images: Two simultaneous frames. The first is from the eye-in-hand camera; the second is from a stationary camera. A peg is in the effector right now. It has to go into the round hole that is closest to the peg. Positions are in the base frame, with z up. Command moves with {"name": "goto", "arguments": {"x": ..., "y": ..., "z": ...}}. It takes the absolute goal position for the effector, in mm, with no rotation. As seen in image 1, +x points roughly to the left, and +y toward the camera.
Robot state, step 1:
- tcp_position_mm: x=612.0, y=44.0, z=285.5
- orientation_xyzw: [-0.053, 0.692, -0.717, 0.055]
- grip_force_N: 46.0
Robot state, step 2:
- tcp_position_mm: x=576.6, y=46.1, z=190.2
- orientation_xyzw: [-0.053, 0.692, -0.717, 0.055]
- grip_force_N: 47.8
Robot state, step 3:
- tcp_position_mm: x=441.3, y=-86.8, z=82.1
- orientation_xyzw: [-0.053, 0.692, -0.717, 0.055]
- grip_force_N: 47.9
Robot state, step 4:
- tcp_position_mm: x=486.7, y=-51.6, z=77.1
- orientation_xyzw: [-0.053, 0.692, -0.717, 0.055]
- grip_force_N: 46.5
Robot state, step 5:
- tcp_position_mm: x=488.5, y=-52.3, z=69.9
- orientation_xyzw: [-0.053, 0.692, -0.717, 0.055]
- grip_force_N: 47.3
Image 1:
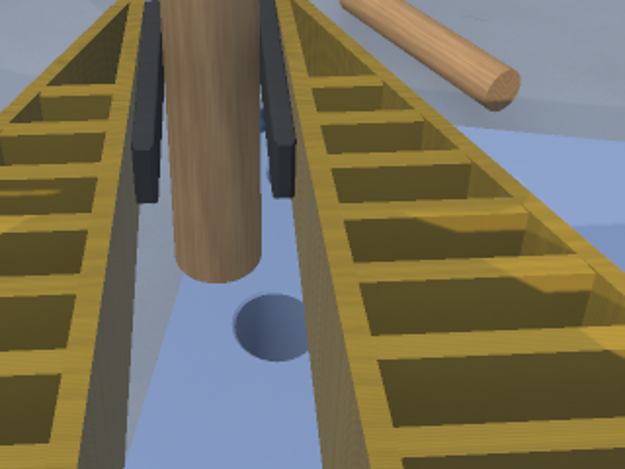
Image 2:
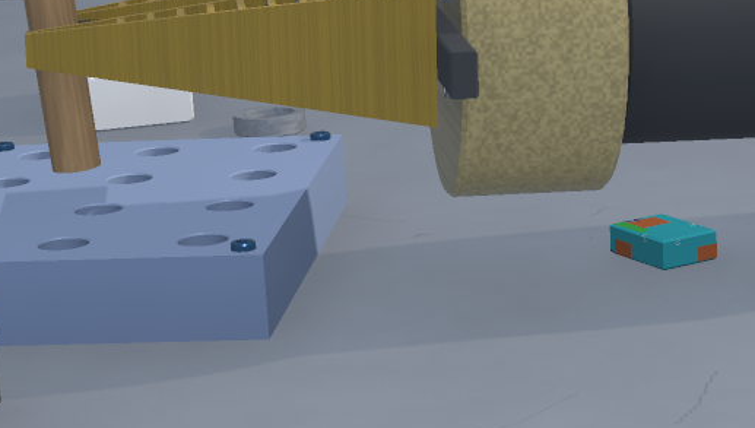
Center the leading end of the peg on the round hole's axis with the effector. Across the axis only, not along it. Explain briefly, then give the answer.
Now at x=488.5, y=-52.3, z=69.9
Move by x=-7.2, y=-6.6, z=0.0
x: 488.5 - 7.2 = 481.3
y: -52.3 - 6.6 = -58.9
z: 69.9 + 0.0 = 69.9
Final answer: {"name": "goto", "arguments": {"x": 481.3, "y": -58.9, "z": 69.9}}
